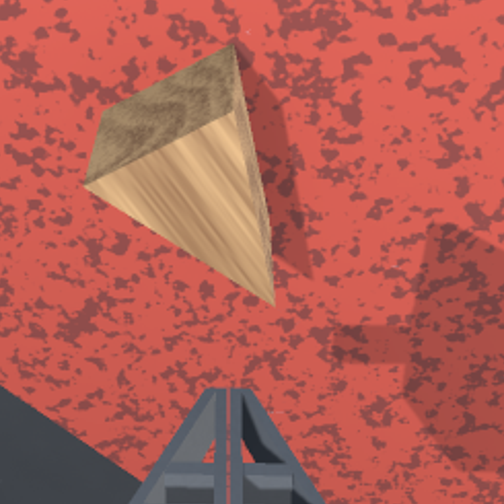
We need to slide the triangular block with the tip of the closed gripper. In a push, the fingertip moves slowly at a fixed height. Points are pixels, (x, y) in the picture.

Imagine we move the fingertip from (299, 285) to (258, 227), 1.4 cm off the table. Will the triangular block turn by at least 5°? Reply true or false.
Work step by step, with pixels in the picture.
In the picture, it goes mostly up.
The center of mass is at (200, 164). Projected to the push's height, it's at (201, 150).
The push's line passes through the center of mass.
Pushing up, through the center of mass, slides it with almost no turn.
Answer: false
